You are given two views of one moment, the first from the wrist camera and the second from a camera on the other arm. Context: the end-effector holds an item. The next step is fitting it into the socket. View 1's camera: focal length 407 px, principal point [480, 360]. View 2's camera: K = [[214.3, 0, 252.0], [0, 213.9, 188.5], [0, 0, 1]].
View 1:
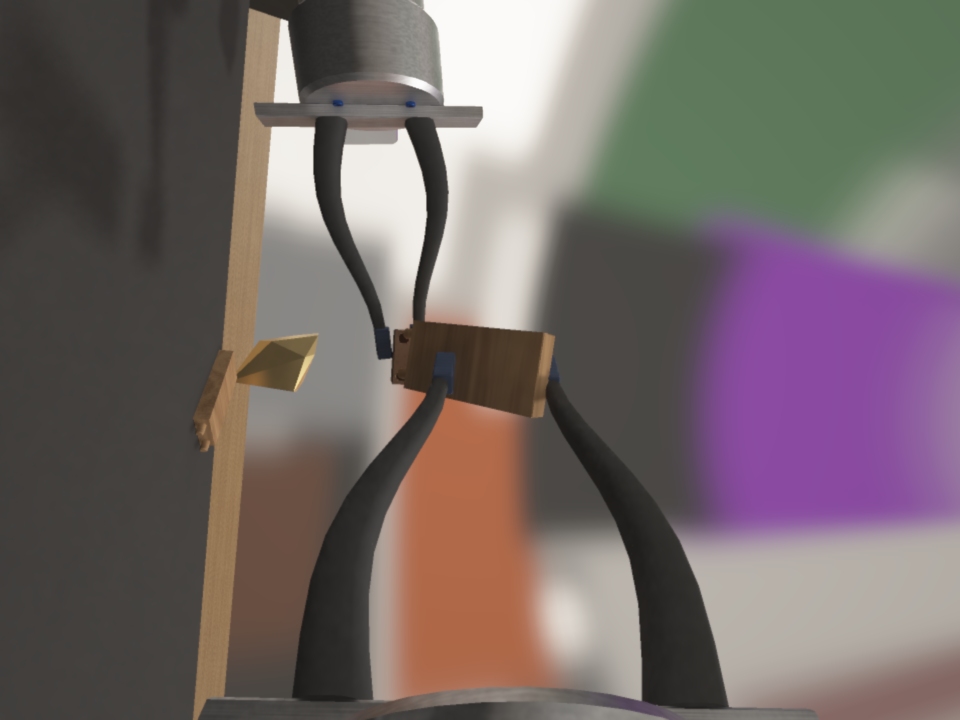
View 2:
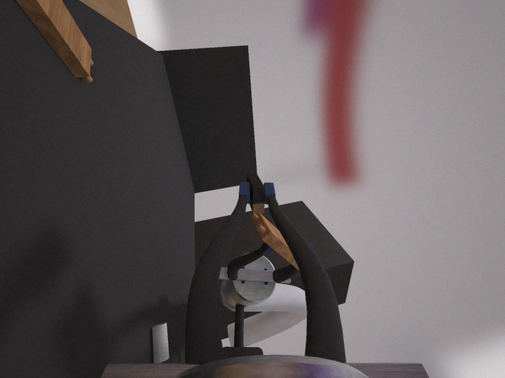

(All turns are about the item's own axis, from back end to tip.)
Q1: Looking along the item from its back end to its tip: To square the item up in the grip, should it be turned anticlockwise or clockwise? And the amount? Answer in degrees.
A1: 11.7 degrees anticlockwise
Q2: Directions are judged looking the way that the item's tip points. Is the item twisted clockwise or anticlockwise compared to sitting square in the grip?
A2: Clockwise
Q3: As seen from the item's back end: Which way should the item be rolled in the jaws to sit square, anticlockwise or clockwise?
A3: Anticlockwise
